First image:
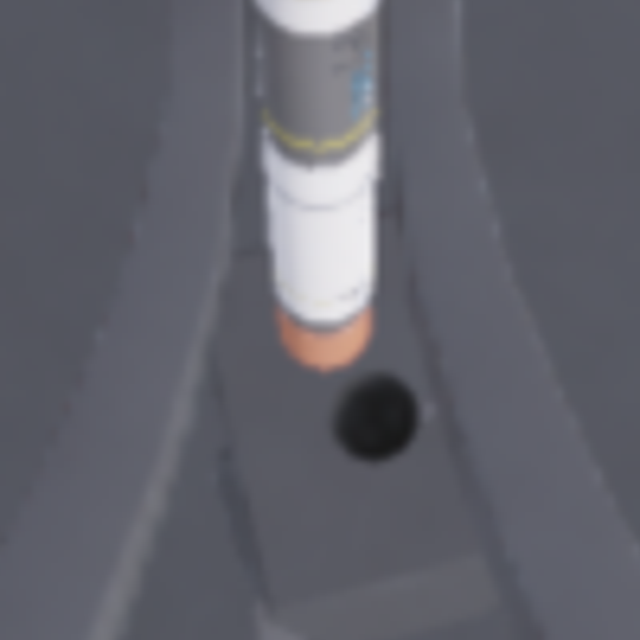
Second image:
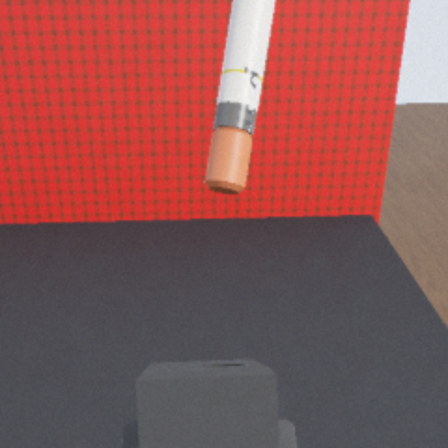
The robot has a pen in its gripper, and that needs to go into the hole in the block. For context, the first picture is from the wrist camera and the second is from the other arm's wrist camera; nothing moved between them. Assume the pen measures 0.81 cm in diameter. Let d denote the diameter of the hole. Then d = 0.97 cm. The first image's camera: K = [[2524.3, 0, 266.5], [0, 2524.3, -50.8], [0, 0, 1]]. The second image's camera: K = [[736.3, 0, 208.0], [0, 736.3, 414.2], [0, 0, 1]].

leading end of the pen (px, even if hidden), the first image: (324, 326)
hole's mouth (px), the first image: (374, 416)
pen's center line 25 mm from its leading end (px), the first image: (322, 245)
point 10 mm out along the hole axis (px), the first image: (357, 400)
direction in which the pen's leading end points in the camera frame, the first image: [0.03, 0.41, 0.91]
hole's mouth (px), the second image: (220, 365)
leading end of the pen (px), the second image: (223, 190)
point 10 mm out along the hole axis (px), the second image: (218, 315)
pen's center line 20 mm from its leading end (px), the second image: (240, 88)
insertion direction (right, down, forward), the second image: [0.04, 0.99, 0.12]
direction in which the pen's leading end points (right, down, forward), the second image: [-0.16, 0.98, 0.09]
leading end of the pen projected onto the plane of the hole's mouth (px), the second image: (230, 364)
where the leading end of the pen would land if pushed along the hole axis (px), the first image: (388, 392)
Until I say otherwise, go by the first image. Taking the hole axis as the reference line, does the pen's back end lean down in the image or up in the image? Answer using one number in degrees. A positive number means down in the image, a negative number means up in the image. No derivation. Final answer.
-4.1
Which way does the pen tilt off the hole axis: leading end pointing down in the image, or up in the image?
down
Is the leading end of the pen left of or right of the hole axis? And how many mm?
1.5 mm right
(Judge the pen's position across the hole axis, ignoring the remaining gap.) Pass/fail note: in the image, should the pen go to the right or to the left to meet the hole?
To the left
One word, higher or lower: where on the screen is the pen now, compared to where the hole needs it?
higher
